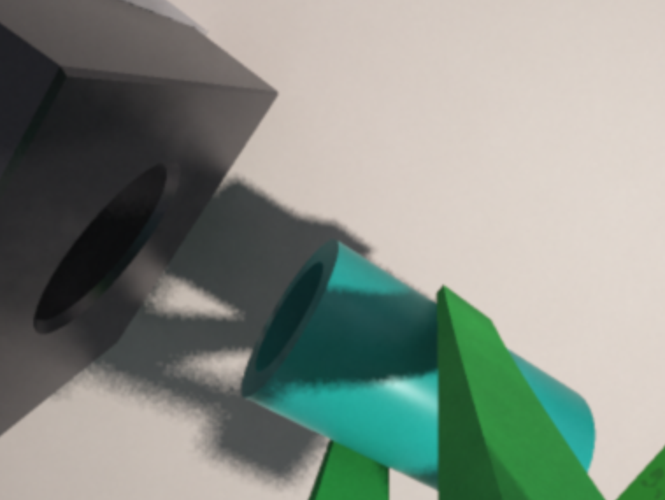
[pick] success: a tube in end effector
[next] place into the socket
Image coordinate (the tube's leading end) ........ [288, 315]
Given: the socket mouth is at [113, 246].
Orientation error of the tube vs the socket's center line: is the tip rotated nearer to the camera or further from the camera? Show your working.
If it were straight, the tube would be seen about 92° from end-on
It's seen about 102° from end-on
Its rear end leans 102 - 92 = 10° further from the camera, so its tip points nearer to the camera
Answer: nearer

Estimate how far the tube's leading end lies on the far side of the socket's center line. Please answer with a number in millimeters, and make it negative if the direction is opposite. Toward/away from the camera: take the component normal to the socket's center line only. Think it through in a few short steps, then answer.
Tip at [288, 315], socket at [113, 246]
Gap along the axis ≈ 38.2 mm
Pushed straight in, it lands at [132, 209]
Its miss has a component of 9.0 px nearer to the camera
Scale that way ≈ 1.3 px/mm
Offset = 9.0 / 1.3 = 6.9 mm
Answer: -6.9

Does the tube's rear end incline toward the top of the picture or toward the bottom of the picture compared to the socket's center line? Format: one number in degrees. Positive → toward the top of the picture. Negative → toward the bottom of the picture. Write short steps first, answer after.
Tip at [288, 315]
30 mm back along its center line: [399, 377]
If it were straight, that would be at [399, 390]
The difference has a component of 11.9 px toward the top of the picture
At about 4.37 px/mm, that's 11.9 / 4.37 = 2.7 mm
Its rear end leans asin(2.7 / 30) = 5° that way, so its tip points toward the bottom of the picture
Answer: 5
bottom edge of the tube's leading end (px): [241, 395]
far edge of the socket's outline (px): [133, 256]
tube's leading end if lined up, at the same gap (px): [264, 346]
